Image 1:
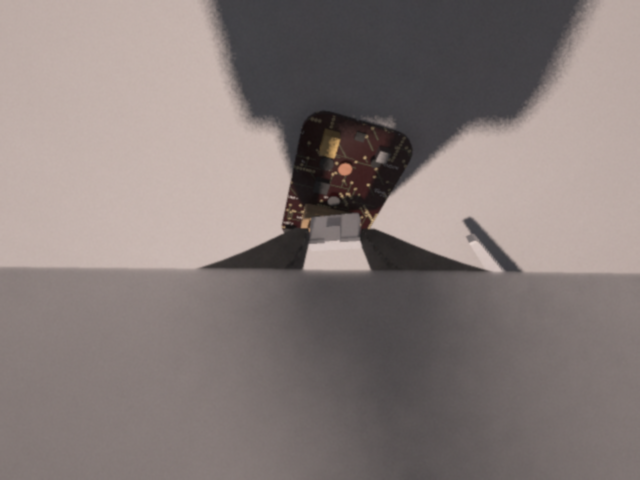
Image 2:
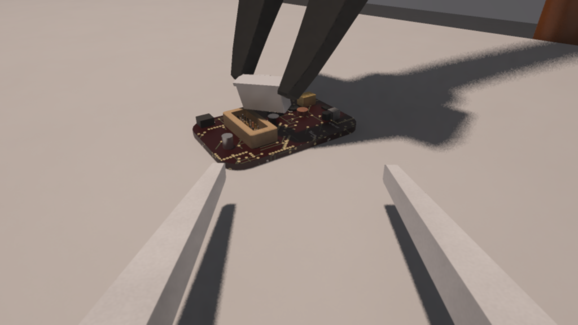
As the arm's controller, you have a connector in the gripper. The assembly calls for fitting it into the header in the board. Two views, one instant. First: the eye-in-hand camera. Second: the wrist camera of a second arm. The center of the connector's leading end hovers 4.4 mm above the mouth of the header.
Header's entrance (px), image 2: [248, 119]
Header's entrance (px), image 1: [330, 227]
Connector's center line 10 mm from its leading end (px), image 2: [262, 91]

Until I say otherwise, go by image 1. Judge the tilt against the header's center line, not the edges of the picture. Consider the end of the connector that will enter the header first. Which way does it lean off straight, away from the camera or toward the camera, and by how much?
Toward the camera, 15°

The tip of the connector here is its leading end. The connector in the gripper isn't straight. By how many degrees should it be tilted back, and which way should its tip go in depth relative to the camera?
15°, tip away from the camera
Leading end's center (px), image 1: [335, 218]
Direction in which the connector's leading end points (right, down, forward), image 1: [0.06, -0.88, 0.46]
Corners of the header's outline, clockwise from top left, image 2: [230, 112], [244, 109], [268, 126], [253, 131]
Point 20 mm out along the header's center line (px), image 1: [330, 253]
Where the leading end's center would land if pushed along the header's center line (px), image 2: [267, 114]
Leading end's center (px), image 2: [267, 106]
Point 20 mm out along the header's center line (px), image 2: [246, 83]

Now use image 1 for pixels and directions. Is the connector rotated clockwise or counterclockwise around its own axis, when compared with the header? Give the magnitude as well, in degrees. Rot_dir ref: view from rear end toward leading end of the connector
30 degrees counterclockwise

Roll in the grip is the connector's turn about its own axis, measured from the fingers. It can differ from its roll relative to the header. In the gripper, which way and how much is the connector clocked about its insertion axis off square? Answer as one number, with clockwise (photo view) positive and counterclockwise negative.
-15°

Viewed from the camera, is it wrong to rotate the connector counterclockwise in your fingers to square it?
Yes

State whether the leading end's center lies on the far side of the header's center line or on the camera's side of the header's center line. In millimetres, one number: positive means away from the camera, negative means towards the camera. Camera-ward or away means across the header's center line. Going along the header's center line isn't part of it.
-12

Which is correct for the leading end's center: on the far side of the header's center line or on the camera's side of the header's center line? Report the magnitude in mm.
12 mm to the camera's side
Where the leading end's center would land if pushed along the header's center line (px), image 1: [335, 213]
